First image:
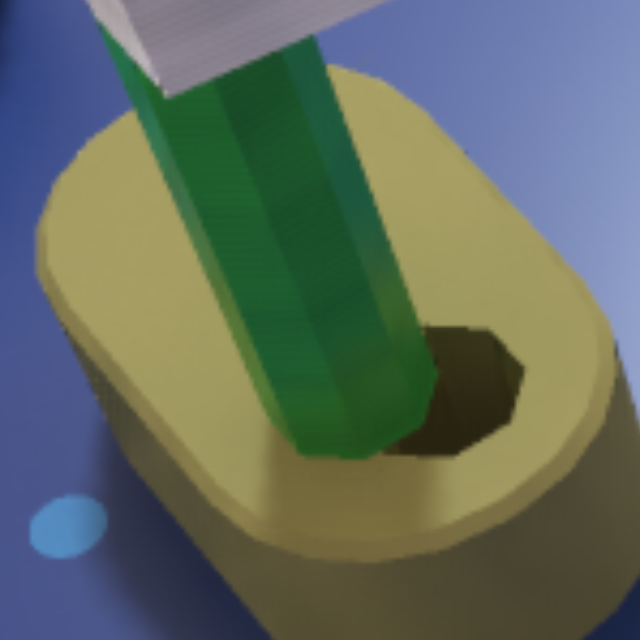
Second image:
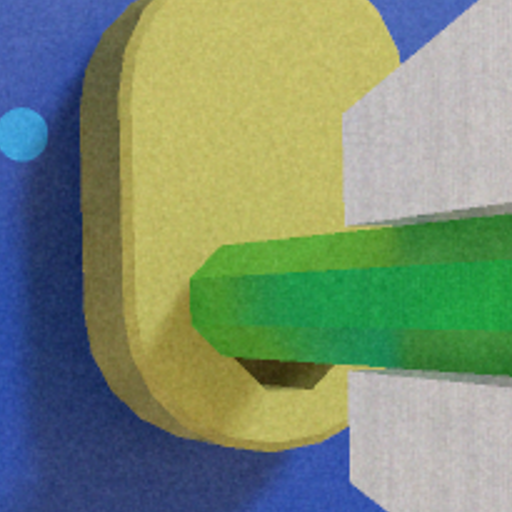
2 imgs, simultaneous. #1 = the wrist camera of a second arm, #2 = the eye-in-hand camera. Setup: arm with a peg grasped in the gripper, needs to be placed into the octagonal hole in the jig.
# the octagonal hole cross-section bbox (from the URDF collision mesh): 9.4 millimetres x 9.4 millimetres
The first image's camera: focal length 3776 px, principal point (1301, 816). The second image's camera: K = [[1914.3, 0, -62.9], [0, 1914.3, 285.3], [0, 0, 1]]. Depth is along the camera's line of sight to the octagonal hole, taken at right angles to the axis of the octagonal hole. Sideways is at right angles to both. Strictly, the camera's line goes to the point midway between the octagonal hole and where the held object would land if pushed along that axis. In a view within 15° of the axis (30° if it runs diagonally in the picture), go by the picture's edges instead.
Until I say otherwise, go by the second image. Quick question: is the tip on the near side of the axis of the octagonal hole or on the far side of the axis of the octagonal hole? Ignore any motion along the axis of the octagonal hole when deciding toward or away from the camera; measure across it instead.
near side

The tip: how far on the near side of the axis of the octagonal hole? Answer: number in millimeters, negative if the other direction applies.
+3.9

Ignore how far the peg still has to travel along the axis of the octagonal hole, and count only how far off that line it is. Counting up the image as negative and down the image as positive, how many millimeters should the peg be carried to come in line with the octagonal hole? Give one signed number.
+2.7 mm

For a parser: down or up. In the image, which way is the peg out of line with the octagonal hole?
up

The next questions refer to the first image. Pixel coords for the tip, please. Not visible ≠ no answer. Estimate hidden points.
(352, 394)

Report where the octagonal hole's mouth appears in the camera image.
(437, 390)

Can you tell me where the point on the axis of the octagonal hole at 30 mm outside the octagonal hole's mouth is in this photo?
(295, 6)

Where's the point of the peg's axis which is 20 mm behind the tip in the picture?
(255, 149)

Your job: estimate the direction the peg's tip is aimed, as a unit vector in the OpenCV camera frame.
[0.04, 0.54, 0.84]

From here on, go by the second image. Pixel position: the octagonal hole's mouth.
(288, 333)

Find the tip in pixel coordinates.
(243, 300)

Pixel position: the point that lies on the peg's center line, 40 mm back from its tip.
(456, 296)

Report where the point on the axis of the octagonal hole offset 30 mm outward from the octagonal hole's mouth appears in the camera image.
(445, 337)

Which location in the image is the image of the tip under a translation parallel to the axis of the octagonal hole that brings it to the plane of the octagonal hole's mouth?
(242, 300)

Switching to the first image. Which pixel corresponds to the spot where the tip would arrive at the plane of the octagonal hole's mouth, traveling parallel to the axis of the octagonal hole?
(353, 396)
